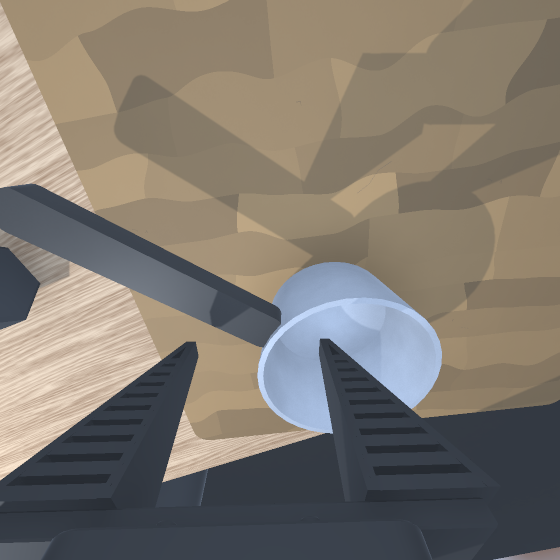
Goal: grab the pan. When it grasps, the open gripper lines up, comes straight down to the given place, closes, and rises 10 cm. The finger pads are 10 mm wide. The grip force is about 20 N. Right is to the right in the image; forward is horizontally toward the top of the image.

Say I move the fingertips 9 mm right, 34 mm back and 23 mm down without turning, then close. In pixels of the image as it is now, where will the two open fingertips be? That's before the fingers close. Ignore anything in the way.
(227, 364) and (324, 362)

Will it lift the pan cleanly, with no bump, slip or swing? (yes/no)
yes

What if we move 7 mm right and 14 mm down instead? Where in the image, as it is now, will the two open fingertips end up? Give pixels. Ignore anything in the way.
(215, 332) and (326, 330)

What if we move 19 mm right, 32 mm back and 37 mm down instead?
(245, 347) and (335, 345)
